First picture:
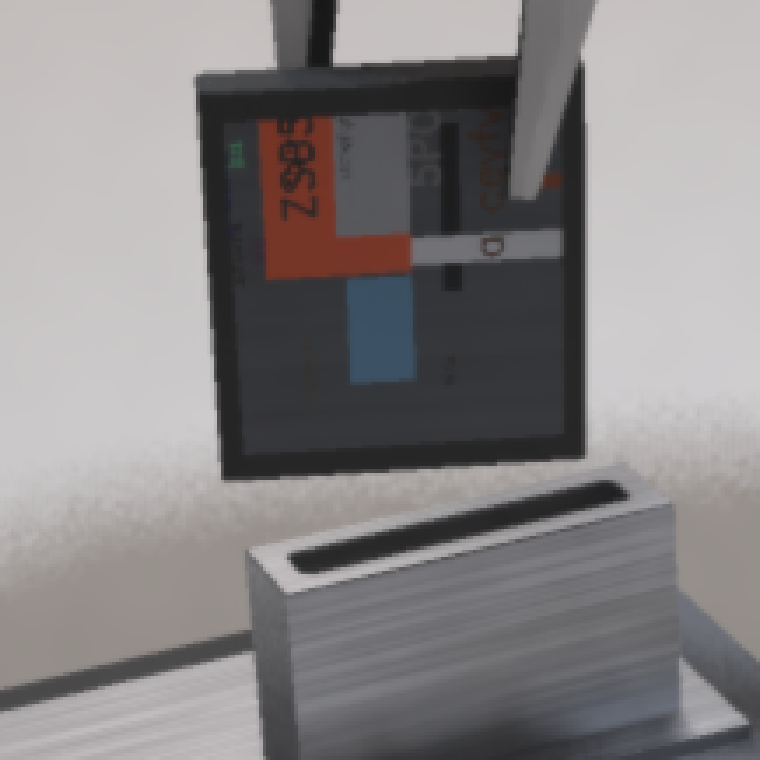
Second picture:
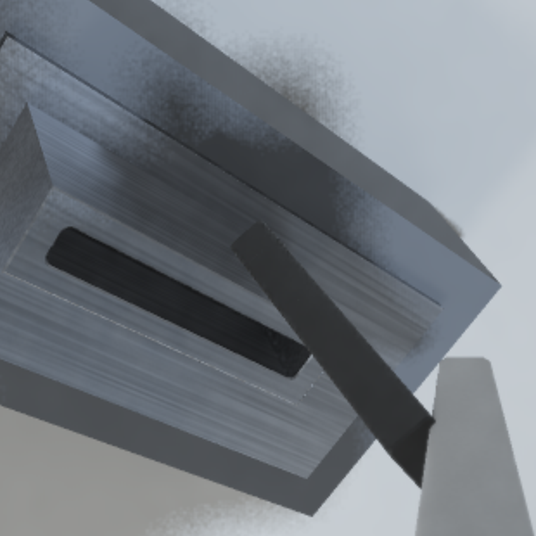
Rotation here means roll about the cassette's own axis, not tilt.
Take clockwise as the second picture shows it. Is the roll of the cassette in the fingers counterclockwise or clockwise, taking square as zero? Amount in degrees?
counterclockwise, 29°
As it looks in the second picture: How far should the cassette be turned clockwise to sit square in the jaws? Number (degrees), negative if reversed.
29
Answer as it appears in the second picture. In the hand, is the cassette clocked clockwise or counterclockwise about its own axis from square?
counterclockwise
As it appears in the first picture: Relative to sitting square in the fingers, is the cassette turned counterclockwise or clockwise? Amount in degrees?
counterclockwise, 29°
